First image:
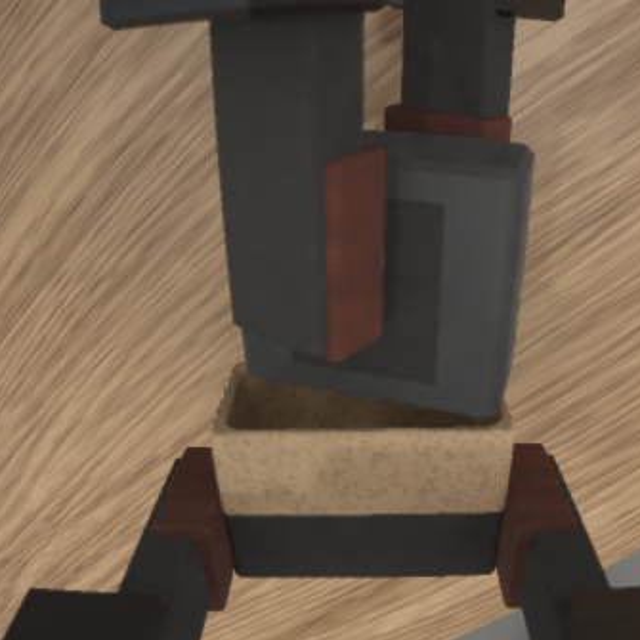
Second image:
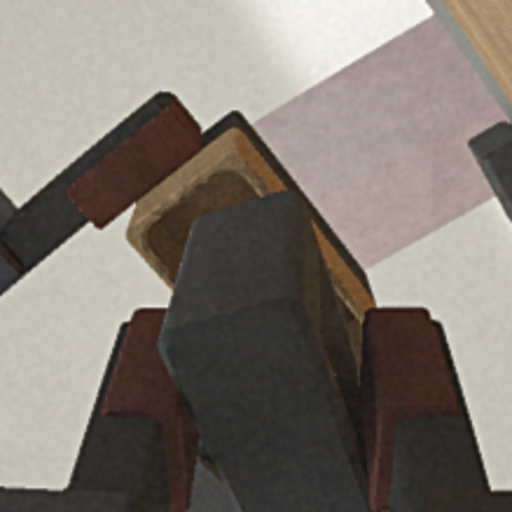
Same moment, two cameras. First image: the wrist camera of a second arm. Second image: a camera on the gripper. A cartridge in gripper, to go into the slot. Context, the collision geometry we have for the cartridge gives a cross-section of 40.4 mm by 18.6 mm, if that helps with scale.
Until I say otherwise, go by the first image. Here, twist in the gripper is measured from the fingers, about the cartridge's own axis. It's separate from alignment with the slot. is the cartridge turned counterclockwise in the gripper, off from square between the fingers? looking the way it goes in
yes
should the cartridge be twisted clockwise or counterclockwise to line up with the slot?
counterclockwise
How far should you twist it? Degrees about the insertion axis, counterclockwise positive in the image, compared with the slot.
+18
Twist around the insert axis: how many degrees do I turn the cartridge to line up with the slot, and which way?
18°, counterclockwise
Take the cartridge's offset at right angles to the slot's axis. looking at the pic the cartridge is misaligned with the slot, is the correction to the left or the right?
to the left
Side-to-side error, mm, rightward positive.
3 mm
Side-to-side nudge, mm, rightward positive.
-3 mm
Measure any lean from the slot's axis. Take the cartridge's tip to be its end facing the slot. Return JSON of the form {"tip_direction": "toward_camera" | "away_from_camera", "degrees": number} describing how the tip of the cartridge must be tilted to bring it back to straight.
{"tip_direction": "toward_camera", "degrees": 5}
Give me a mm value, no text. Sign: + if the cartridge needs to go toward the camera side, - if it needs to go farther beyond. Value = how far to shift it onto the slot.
2
